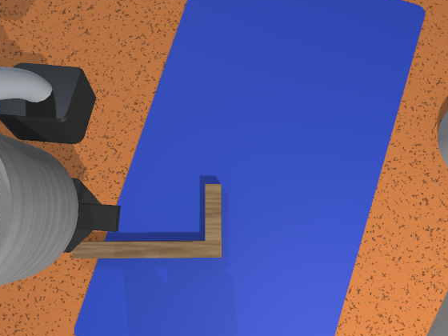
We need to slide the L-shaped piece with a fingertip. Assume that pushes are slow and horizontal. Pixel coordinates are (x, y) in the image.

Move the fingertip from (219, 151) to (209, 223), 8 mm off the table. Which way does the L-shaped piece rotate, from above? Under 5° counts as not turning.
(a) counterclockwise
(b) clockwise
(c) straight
b
